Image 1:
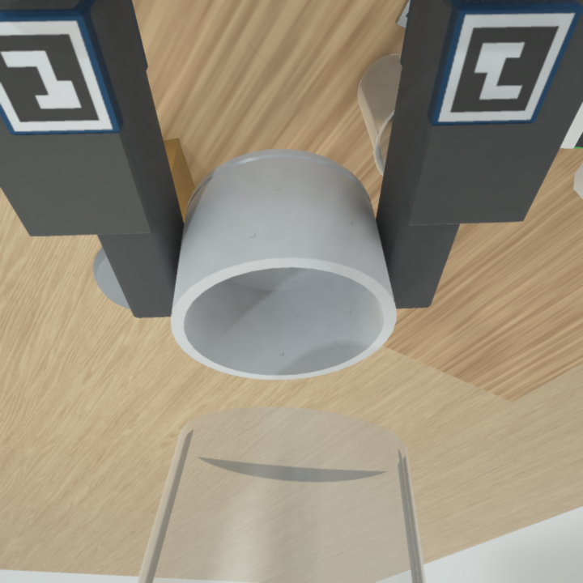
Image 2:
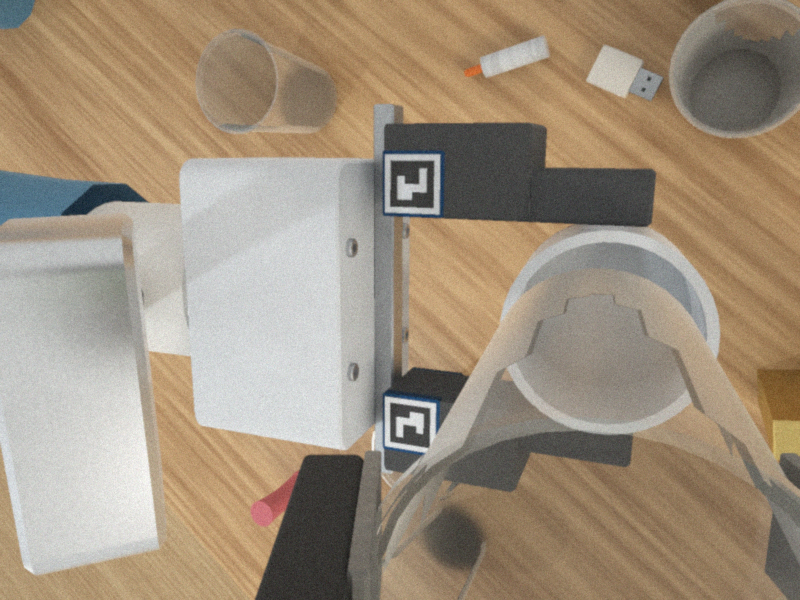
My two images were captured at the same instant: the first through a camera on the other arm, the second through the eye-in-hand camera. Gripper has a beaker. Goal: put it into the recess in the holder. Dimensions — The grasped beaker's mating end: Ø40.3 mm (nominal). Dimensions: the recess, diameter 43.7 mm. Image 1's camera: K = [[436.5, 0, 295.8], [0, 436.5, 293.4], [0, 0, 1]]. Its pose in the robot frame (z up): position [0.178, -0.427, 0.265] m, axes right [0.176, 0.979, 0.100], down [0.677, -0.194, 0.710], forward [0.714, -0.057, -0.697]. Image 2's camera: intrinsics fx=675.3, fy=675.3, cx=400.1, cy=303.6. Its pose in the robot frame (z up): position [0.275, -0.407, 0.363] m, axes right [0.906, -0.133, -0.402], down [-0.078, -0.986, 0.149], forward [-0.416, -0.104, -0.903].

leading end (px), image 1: [292, 449]
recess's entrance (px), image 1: [285, 331]
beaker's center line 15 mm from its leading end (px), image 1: [285, 544]
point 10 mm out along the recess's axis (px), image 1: [286, 372]
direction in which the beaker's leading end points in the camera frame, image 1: [0.07, -0.81, 0.59]
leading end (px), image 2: [594, 366]
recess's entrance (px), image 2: [605, 335]
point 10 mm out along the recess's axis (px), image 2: [605, 347]
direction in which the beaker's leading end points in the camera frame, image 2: [0.26, -0.32, 0.91]
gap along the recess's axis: 27 mm
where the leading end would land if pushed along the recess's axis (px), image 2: [595, 333]
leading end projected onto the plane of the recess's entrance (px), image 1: [286, 325]

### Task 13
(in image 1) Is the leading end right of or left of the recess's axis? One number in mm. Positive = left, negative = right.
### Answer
0

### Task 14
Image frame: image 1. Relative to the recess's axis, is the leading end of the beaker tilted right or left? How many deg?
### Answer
right, 6.9 degrees

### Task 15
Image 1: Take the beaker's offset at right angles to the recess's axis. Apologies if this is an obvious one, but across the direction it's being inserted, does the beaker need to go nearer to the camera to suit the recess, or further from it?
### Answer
further

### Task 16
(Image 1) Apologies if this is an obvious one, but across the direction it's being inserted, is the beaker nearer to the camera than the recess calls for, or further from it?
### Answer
nearer

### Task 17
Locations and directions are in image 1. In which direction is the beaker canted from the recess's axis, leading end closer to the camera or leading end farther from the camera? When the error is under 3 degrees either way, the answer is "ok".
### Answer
ok

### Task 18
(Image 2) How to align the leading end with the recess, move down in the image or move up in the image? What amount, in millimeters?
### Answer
0 mm

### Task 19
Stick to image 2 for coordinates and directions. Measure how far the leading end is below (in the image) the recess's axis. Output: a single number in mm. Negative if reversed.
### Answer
0

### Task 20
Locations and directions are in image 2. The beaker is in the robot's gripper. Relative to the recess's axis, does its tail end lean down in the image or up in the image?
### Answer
down
